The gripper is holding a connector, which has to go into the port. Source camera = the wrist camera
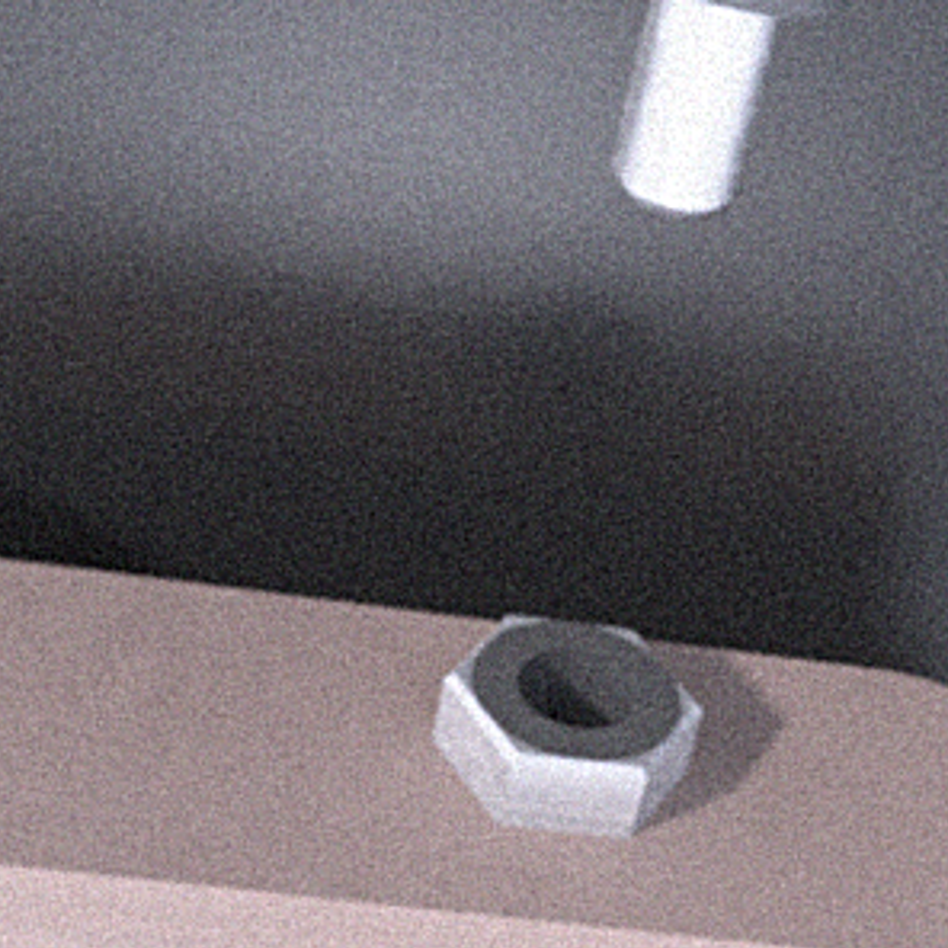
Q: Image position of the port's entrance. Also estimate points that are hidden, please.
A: (576, 689)
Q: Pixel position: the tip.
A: (668, 194)
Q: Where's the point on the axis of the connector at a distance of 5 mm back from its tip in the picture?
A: (694, 91)
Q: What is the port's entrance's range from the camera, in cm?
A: 11.1 cm
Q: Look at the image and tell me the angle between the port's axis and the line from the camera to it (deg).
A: 51°
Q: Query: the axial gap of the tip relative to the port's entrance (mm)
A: 24 mm
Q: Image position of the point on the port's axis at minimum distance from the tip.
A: (678, 264)
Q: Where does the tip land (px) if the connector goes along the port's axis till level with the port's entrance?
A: (572, 611)
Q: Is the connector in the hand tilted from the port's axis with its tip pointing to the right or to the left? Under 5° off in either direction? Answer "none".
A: none
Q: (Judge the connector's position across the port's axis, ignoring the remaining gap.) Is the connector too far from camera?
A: Yes
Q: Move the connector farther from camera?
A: No
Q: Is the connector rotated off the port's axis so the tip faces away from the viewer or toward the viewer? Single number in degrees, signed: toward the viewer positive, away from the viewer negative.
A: 0
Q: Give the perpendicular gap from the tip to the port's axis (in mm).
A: 6 mm
